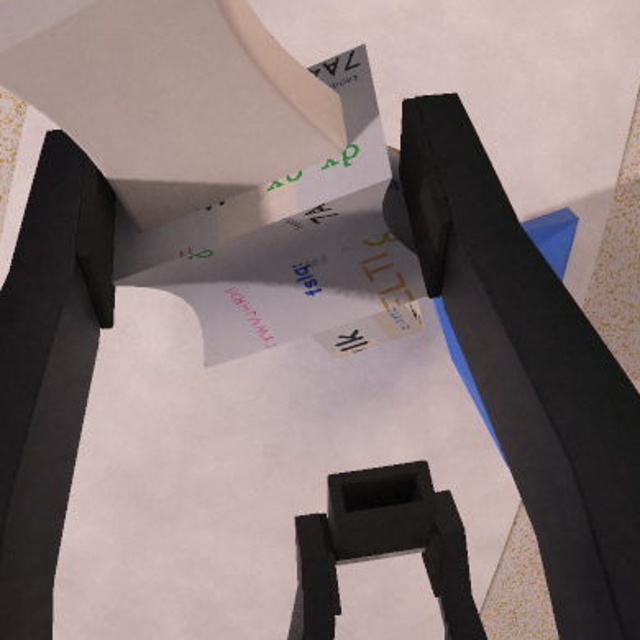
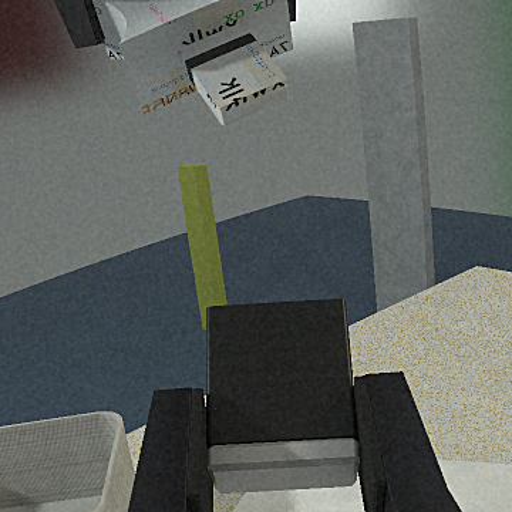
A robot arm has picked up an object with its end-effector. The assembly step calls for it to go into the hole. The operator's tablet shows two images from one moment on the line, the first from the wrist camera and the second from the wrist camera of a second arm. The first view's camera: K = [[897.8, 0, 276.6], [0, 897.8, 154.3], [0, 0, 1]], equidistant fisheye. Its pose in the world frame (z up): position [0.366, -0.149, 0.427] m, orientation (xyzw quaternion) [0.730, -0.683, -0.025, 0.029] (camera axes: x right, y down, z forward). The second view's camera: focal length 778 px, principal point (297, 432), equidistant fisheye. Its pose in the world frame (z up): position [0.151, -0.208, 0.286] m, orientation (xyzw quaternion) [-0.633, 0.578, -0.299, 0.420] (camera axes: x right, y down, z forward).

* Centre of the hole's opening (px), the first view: (382, 492)
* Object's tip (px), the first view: (377, 329)
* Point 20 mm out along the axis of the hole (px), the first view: (386, 454)
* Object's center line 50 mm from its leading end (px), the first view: (235, 163)
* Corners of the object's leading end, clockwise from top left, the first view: (333, 329), (417, 301), (422, 330), (337, 358)
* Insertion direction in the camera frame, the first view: [0.05, 0.71, 0.70]
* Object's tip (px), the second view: (255, 102)
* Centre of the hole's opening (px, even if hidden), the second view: (277, 321)
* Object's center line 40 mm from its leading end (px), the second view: (185, 11)
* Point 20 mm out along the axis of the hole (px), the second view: (273, 230)
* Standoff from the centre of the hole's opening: 60.3 mm
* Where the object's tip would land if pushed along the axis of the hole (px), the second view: (262, 336)
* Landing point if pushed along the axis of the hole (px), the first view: (365, 474)
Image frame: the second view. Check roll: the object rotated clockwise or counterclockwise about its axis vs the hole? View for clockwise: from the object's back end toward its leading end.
Clockwise
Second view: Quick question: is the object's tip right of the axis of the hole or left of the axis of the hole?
Left
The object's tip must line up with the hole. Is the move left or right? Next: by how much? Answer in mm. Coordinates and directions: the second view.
Right, 2.7 mm
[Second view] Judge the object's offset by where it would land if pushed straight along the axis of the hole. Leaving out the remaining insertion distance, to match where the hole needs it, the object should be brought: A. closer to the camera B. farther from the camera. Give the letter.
A
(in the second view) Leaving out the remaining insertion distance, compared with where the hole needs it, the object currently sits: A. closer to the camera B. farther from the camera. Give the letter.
B
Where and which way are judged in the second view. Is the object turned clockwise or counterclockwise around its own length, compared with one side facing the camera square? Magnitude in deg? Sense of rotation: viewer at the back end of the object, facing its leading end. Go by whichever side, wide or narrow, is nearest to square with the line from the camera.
Counterclockwise, 18 degrees
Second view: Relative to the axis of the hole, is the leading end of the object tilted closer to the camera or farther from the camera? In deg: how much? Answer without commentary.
0 degrees
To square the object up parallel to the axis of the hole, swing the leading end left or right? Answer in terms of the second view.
Left
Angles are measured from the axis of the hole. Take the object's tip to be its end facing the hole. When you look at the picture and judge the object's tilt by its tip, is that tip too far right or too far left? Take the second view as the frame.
The tip is too far right.
